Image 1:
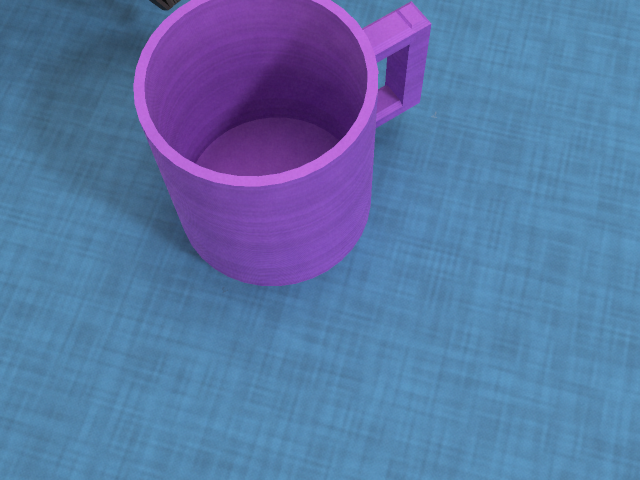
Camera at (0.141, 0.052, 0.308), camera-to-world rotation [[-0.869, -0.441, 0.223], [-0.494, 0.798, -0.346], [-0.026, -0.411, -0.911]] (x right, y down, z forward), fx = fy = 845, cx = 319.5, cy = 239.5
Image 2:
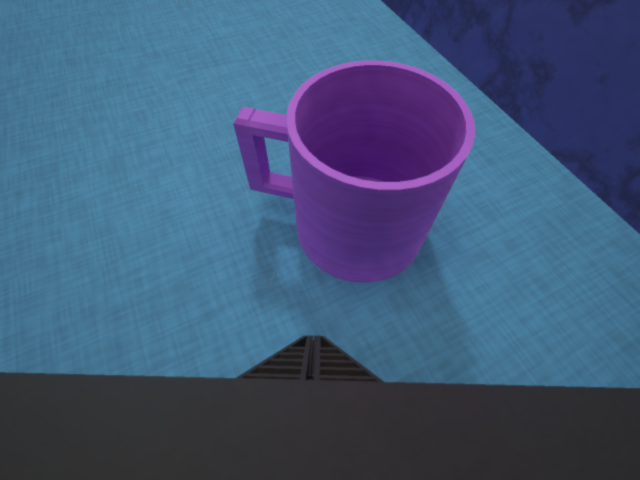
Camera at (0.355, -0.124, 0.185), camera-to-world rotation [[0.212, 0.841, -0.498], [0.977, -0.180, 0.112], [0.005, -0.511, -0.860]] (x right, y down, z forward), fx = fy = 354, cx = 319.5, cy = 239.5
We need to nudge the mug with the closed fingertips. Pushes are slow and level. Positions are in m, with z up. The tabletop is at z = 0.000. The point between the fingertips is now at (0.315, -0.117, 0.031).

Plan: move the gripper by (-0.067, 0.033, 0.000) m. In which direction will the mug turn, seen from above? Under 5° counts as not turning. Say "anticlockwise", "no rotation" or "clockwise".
no rotation

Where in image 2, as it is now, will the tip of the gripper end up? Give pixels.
(349, 205)

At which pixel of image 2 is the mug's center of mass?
(355, 186)

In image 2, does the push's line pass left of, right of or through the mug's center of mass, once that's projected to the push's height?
Through it
